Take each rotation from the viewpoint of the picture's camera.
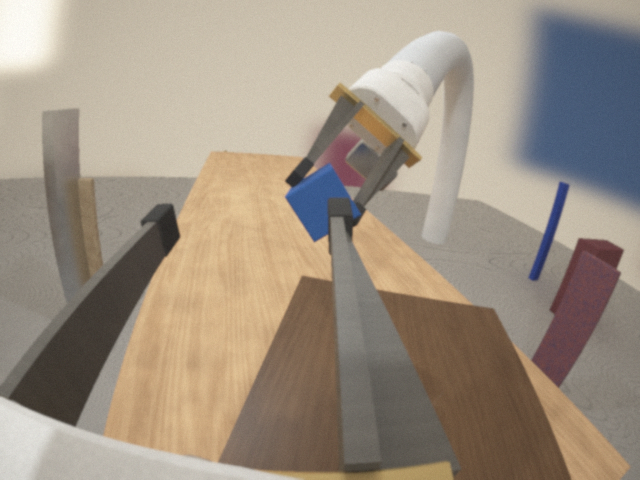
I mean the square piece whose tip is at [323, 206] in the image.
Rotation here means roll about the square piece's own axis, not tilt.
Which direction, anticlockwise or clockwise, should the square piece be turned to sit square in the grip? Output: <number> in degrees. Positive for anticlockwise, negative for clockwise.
18
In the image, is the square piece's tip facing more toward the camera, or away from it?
Toward
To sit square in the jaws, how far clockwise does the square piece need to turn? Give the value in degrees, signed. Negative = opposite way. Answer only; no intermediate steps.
-18
